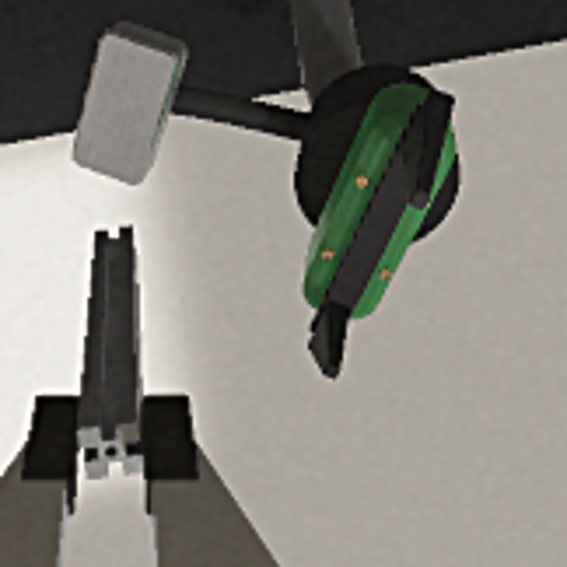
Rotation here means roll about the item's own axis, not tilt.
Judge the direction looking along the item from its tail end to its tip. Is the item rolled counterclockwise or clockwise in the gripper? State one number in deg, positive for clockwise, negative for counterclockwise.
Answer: -9
